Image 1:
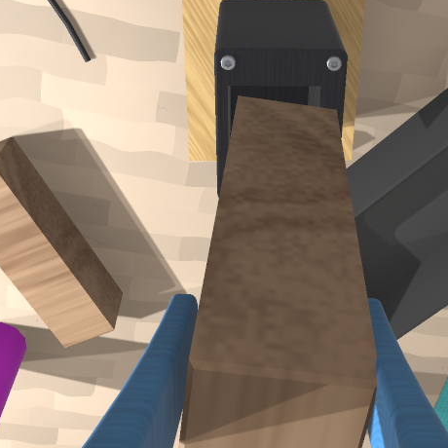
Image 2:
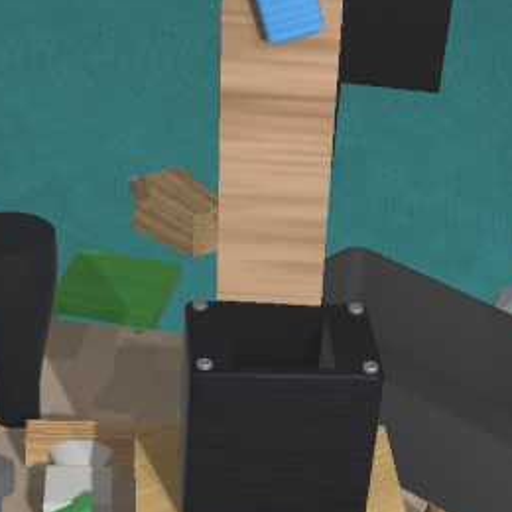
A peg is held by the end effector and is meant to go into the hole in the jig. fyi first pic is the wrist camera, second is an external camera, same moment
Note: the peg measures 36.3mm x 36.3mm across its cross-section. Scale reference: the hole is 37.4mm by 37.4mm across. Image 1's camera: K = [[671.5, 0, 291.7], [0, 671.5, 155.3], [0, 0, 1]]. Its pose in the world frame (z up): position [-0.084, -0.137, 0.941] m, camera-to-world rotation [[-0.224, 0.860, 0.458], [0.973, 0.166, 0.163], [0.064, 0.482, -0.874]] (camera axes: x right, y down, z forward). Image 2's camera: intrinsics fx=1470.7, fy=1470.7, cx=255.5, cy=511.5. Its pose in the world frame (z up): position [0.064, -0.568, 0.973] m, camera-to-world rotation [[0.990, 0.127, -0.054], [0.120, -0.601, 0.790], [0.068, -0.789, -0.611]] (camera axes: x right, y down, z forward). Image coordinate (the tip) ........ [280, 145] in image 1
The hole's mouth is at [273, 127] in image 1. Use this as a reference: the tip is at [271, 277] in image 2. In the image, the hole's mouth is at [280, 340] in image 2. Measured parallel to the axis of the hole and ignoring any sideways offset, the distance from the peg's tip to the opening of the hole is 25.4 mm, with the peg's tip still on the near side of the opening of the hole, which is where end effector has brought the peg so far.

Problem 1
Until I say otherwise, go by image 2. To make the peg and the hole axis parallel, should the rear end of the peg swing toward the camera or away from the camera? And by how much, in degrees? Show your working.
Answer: Tip at [271, 277]
50 mm back along its center line: [276, 150]
If it were straight, that would be at [282, 146]
The difference has a component of 4.1 px toward the camera
At about 1.23 px/mm, that's 4.1 / 1.23 = 3.3 mm
Its rear end leans asin(3.3 / 50) = 4° that way, so its tip points away from the camera
Final answer: 4° away

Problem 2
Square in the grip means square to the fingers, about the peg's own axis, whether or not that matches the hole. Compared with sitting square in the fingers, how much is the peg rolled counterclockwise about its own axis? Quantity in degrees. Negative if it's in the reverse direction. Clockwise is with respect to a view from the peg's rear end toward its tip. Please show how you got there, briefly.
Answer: Across its tip, its midline runs from [224, 274] to [318, 280]
Square in the fingers, that would run from [224, 277] to [318, 276]
So it's rolled about 7° clockwise
Final answer: -7

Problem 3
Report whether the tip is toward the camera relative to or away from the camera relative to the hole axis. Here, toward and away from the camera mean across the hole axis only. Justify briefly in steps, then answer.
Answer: Image 2: tip at [271, 277], hole at [280, 340]
Image 1: tip at [280, 145], hole at [273, 127]
Let g be the gap along the axis, d the offset away from image 2's camera, and s the offset to the right in image 2
s ≈ -5.2 mm
In image 2 it looks 22.1 mm out along the axis: 0.86 g + 0.51 d = 22.1
In image 1 it looks 1.9 mm across the axis (right is positive): 0.97 d - 0.22 s = 1.9
Solving: g = 25.2 mm, d = 0.8 mm
Final answer: Away

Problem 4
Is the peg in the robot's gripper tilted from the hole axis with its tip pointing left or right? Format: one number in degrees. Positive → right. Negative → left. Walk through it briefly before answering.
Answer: Tip at [271, 277]
50 mm back along its center line: [276, 150]
If it were straight, that would be at [282, 146]
The difference has a component of 4.8 px left
At about 2.97 px/mm, that's 4.8 / 2.97 = 1.6 mm
Its rear end leans asin(1.6 / 50) = 2° that way, so its tip points right
Final answer: 2

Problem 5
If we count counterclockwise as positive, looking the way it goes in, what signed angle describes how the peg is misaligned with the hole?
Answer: -7°

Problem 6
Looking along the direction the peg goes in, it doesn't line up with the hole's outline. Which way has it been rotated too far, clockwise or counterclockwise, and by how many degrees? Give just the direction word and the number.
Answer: clockwise 7
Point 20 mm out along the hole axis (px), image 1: [275, 150]
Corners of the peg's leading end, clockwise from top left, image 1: [241, 97], [332, 111], [316, 190], [230, 178]
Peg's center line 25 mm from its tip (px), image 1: [279, 177]
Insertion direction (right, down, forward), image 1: [-0.06, -0.48, 0.87]
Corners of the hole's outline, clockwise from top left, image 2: [226, 313], [324, 315], [336, 368], [232, 366]
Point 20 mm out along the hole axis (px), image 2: [284, 292]
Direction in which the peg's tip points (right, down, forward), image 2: [-0.03, 0.75, 0.66]
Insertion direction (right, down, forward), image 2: [-0.07, 0.79, 0.61]
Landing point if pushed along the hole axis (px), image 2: [266, 338]
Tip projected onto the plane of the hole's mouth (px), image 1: [277, 116]
